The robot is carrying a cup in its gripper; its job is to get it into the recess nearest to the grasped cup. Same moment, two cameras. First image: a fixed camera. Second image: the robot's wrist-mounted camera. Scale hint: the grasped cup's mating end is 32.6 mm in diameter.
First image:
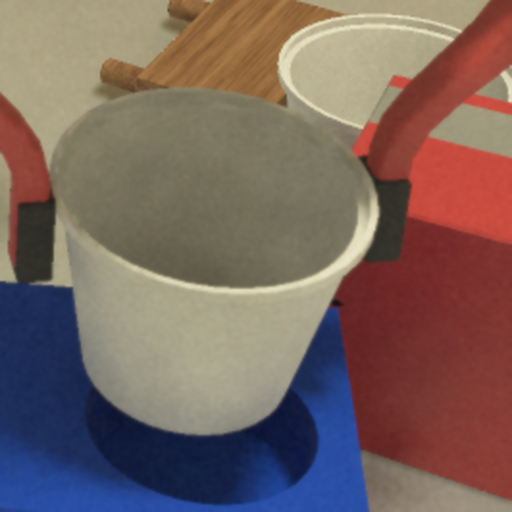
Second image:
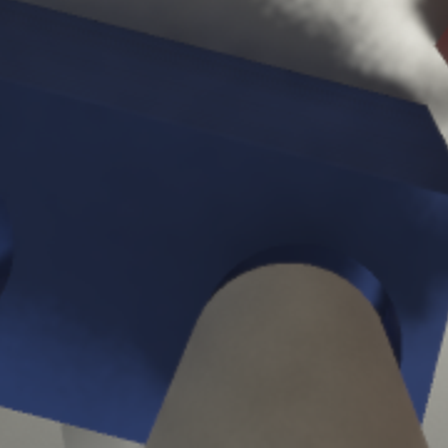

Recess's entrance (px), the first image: (199, 423)
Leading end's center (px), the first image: (183, 359)
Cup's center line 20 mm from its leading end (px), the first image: (197, 270)
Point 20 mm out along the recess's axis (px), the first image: (209, 329)
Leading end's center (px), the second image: (289, 357)
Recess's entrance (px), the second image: (299, 346)
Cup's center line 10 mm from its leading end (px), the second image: (288, 420)
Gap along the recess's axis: 9.0 mm
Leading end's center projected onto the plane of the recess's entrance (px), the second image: (290, 315)
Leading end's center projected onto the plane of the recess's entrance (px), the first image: (179, 400)
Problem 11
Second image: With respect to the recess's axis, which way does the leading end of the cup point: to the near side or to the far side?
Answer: Near side
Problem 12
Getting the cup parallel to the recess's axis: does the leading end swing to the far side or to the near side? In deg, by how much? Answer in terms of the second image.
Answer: 5° to the far side
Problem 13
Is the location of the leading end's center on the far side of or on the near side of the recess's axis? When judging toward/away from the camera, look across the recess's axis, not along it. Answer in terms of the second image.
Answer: Near side
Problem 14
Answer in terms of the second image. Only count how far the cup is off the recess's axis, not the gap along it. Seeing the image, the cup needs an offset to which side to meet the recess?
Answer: The right
